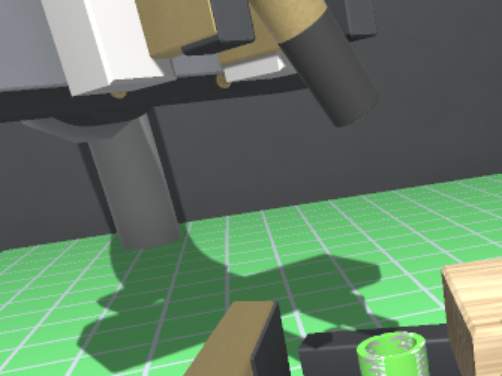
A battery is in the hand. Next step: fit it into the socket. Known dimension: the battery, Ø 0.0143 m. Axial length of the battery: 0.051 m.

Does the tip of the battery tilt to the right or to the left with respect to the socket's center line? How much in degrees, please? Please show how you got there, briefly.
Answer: Tip at (357, 110)
20 mm back along its center line: (309, 36)
If it were straight, that would be at (343, 21)
The difference has a component of 36.1 px to the left
At about 4.24 px/mm, that's 36.1 / 4.24 = 8.5 mm
Its back end leans asin(8.5 / 20) = 25° that way, so its tip points to the right
Answer: 25 degrees right

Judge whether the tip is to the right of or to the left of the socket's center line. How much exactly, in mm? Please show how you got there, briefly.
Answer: Tip at (357, 110), socket at (391, 344)
Gap along the axis ≈ 65.1 mm
Pushed straight in, it lands at (391, 344)
Its miss has a component of 0.5 px to the right
Scale that way ≈ 3.38 px/mm
Offset = 0.5 / 3.38 = 0.1 mm
Answer: 0.1 mm right

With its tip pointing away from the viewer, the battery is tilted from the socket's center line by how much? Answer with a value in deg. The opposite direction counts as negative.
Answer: +18

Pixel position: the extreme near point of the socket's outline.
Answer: (392, 355)

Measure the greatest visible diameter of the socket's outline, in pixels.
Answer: 52

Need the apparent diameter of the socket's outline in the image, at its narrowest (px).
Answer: 19

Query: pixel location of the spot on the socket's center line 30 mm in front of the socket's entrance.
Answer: (376, 245)

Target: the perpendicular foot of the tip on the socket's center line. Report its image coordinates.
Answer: (356, 110)
